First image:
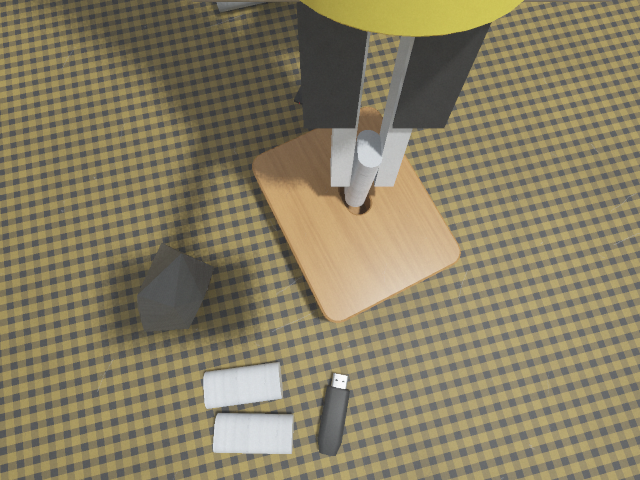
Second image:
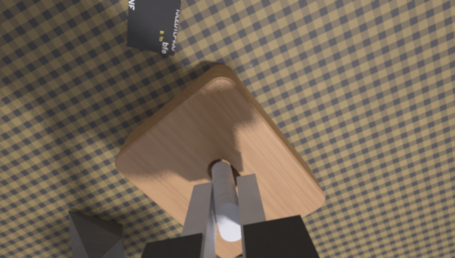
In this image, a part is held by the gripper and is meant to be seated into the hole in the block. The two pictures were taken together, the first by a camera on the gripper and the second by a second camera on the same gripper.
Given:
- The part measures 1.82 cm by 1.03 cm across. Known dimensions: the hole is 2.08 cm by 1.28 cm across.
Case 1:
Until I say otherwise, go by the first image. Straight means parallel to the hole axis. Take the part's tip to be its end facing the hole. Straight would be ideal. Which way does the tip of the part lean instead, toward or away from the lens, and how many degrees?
Toward the lens, 8°

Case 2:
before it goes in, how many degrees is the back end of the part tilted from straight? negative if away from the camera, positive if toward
-8°

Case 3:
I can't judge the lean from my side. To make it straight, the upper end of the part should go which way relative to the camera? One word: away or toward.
toward

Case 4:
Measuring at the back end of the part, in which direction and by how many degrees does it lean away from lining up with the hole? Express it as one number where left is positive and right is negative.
-2°

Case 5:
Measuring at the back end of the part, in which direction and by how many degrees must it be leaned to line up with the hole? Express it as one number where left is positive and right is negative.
+2°

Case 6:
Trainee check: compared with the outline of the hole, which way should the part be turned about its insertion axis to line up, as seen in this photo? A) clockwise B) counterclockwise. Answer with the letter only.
B

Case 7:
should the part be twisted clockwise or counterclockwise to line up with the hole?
counterclockwise

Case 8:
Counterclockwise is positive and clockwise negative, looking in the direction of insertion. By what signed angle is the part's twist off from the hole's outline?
-27°

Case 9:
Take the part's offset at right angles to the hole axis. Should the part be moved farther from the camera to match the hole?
No

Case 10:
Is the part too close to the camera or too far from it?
Too far

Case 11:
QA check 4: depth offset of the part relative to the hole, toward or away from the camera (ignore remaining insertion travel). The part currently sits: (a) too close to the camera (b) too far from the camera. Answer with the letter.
b

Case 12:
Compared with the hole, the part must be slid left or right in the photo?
Right

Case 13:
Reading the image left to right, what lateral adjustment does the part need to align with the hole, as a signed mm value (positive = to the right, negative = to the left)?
+1 mm
